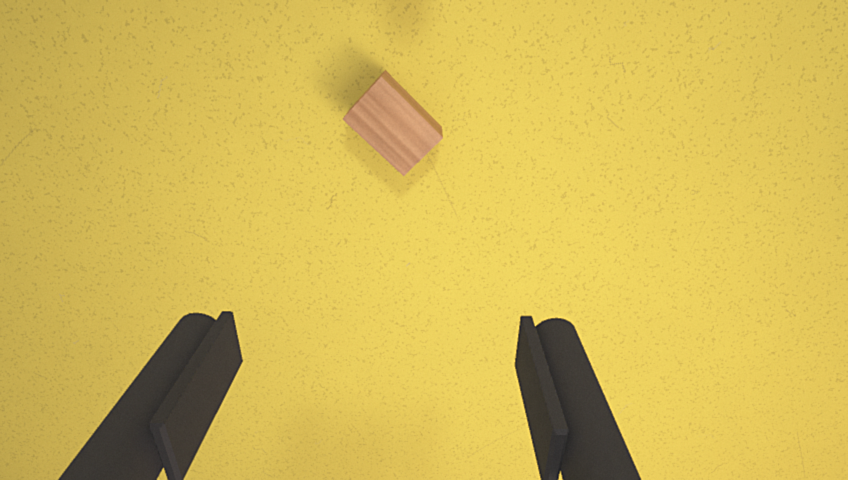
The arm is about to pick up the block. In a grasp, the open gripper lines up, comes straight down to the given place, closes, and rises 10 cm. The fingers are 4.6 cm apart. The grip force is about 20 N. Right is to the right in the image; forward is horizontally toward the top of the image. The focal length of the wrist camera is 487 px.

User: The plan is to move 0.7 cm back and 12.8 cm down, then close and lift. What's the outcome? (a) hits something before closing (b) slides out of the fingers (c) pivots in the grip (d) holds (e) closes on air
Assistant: b
